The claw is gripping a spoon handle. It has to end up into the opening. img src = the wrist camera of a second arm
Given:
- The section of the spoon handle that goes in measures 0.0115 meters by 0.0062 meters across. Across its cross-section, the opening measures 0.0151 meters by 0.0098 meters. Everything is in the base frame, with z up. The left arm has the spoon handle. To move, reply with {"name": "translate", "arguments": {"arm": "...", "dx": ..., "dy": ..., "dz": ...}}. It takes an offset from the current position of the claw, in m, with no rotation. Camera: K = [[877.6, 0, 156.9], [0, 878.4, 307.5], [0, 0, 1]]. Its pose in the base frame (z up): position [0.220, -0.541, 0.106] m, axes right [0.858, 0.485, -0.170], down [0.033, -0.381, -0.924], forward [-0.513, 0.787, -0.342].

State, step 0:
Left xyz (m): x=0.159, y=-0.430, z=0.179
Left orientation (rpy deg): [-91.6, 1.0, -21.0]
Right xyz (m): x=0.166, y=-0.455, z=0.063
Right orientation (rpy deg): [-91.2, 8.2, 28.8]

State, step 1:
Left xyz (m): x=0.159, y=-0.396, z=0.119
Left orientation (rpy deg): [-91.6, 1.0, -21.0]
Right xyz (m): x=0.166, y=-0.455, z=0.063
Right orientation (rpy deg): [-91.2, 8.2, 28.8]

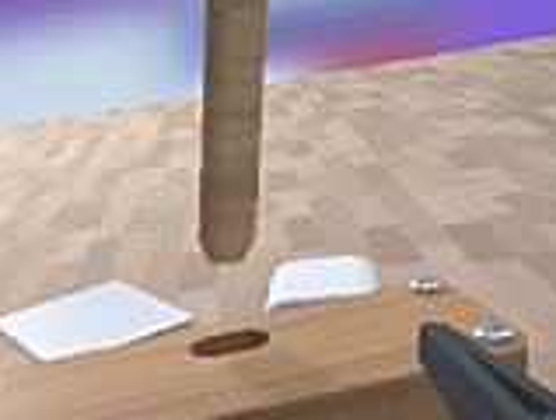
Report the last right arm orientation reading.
[-91.2, 8.2, 28.8]
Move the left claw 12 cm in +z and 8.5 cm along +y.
{"name": "translate", "arguments": {"arm": "left", "dx": 0.000, "dy": 0.085, "dz": 0.120}}
